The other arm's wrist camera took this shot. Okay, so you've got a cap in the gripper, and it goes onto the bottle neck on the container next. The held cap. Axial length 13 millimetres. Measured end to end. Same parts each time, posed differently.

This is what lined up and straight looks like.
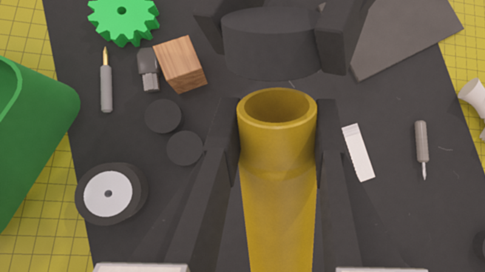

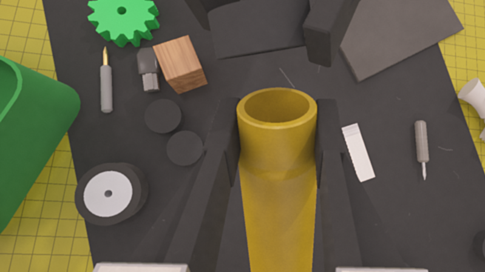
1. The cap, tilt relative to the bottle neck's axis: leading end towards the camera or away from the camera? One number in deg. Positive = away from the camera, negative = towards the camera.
-21.1

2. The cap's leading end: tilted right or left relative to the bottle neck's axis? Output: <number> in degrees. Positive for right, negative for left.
7.9

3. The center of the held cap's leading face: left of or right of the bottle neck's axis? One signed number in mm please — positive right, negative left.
-2.7
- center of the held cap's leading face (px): [266, 51]
